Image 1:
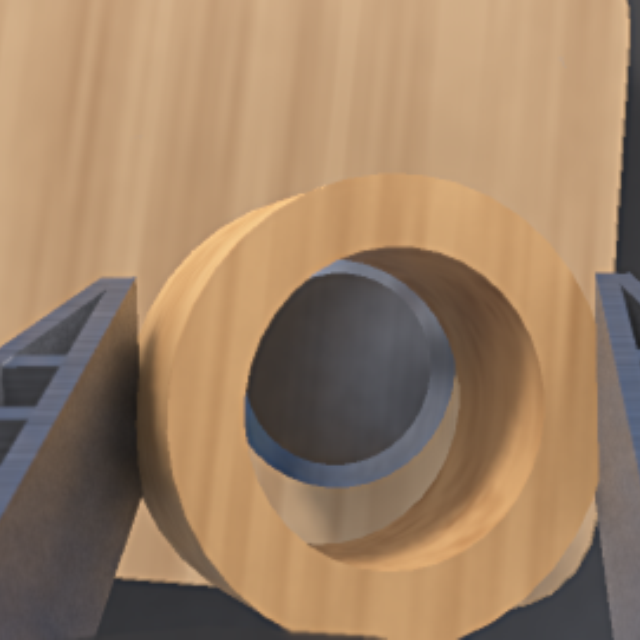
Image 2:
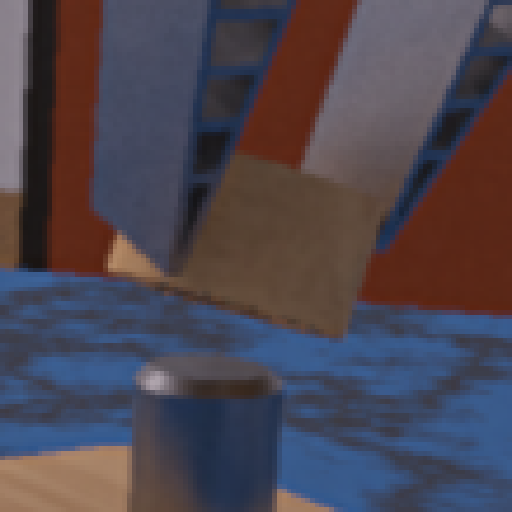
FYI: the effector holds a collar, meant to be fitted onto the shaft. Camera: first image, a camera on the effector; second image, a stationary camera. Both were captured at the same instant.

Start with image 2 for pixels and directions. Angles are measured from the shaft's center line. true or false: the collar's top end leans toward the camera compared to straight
false

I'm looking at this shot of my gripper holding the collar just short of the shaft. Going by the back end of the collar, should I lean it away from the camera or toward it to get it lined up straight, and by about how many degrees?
Toward the camera, 14°

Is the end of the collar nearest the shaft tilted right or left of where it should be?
left

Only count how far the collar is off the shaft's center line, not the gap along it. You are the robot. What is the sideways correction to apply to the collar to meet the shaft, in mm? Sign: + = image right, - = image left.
-2 mm

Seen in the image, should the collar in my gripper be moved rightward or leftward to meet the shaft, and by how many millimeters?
Leftward, 2 mm

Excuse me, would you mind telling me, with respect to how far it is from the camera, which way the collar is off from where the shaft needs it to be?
Too near the camera

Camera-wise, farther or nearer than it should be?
Nearer

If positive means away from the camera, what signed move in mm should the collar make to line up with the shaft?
+2 mm
